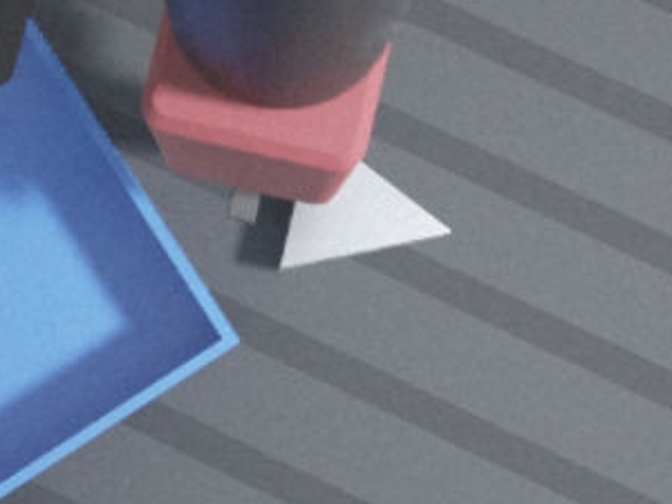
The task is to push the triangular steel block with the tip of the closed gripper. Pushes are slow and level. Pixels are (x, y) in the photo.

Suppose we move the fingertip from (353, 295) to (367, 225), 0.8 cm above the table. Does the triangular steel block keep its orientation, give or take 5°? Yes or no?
No
